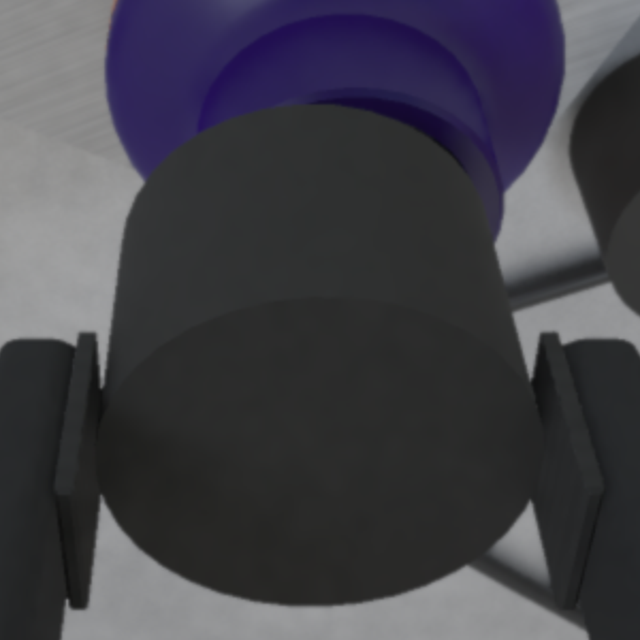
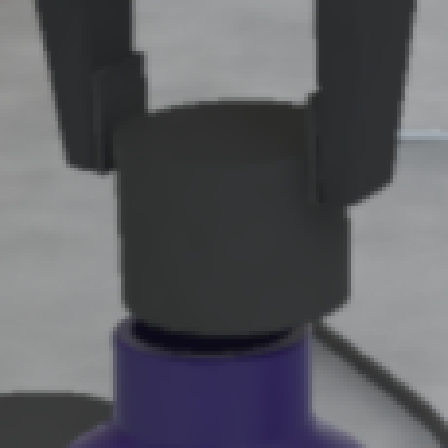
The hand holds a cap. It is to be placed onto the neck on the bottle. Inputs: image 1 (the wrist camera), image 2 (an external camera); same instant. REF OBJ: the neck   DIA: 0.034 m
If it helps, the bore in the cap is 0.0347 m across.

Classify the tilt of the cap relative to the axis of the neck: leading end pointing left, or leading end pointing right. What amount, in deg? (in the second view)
Right, 1°
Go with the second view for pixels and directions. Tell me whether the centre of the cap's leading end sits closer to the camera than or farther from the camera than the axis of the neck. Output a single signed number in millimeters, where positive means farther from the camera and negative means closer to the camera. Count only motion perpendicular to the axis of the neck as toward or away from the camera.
-3
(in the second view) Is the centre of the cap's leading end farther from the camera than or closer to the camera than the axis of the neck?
Closer
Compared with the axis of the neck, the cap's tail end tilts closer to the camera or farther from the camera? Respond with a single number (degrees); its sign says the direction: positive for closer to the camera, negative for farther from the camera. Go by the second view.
2
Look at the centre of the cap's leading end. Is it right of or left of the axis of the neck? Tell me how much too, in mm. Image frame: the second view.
Right, 4 mm
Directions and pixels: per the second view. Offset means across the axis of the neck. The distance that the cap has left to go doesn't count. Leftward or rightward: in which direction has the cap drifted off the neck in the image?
Rightward
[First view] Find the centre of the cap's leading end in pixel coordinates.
x=305, y=259
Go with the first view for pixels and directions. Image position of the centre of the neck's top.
x=348, y=221
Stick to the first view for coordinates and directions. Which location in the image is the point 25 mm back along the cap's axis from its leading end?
x=316, y=435
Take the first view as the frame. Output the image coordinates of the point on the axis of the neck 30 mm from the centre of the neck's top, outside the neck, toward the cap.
x=371, y=431
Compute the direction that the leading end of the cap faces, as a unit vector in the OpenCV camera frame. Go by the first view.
[0.00, -0.58, 0.81]
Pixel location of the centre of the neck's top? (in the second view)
x=211, y=327
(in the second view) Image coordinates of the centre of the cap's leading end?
x=236, y=295
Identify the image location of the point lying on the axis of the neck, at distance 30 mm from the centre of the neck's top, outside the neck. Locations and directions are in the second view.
x=208, y=156
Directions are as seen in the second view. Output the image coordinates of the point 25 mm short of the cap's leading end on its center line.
x=230, y=153
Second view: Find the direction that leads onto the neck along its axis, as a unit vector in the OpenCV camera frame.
[0.04, 0.95, 0.31]
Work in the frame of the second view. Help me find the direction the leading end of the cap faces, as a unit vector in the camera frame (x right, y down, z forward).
[0.06, 0.94, 0.34]
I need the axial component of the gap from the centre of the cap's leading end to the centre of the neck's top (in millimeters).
7 mm
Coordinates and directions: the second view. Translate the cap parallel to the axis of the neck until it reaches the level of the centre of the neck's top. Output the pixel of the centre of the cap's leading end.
x=236, y=332
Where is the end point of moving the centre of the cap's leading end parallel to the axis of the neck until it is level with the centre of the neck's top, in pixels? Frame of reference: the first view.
x=302, y=220
